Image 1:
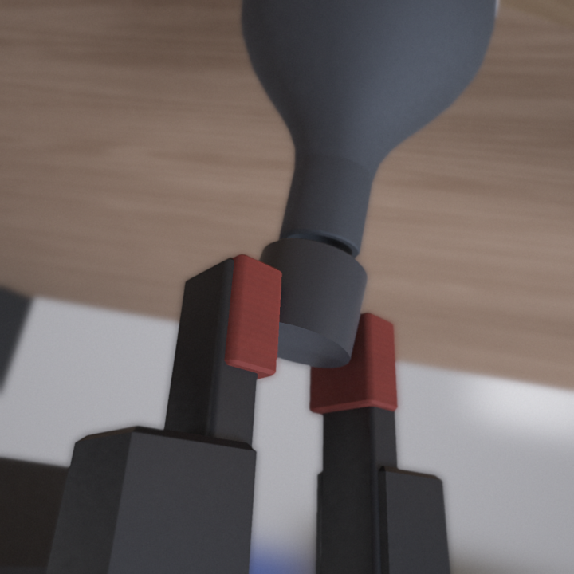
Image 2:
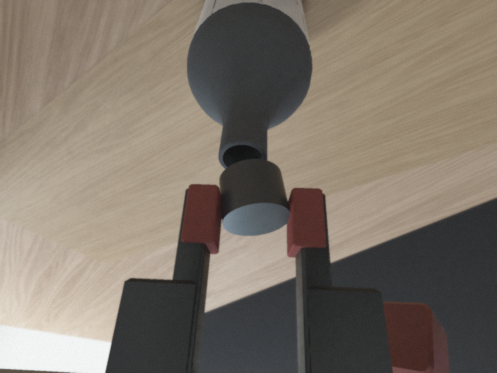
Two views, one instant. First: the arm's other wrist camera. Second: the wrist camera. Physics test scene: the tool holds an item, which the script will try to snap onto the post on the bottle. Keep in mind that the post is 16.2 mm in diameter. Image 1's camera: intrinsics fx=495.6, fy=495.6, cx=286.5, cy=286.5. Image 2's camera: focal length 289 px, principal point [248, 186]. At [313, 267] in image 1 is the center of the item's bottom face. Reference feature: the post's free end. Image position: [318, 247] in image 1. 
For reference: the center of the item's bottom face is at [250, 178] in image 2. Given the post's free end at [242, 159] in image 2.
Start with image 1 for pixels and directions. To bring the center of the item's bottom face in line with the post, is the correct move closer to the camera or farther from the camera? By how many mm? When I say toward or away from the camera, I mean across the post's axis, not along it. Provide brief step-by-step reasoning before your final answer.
Image 1: leading end at [313, 267], post at [318, 247]
Image 2: leading end at [250, 178], post at [242, 159]
Let g be the gap along the axis, d the offset away from image 1's camera, and s the offset to the right in image 1
s ≈ -0.1 mm
In image 1 it looks 3.8 mm out along the axis: 0.94 g + 0.34 d = 3.8
In image 2 it looks 5.8 mm out along the axis: 0.72 g - 0.49 d + 0.49 s = 5.8
Solving: g = 5.5 mm, d = -3.9 mm
Final answer: 3.9 mm farther
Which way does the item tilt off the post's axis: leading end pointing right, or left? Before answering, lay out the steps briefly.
Leading end at [313, 267]
10 mm back along its center line: [300, 316]
If it were straight, that would be at [303, 320]
The difference has a component of 3.8 px left
At about 5.64 px/mm, that's 3.8 / 5.64 = 0.7 mm
Its tail end leans asin(0.7 / 10) = 4° that way, so its leading end points right
Final answer: Right
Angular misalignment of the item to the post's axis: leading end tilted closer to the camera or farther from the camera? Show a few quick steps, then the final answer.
If it were straight, the item would be seen about 72° from end-on
It's seen about 63° from end-on
Its tail end leans 72 - 63 = 9° closer to the camera, so its leading end points farther from the camera
Final answer: Farther
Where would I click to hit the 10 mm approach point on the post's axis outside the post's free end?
[308, 296]
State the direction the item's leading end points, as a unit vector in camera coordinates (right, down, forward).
[0.26, -0.87, 0.41]
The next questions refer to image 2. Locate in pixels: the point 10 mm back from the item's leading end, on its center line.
[254, 204]
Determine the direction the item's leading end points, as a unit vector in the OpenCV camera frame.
[-0.12, -0.82, 0.56]
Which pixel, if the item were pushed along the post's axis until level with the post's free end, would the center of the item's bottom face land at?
[251, 165]
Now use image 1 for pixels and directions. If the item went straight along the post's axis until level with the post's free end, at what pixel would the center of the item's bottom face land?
[319, 240]
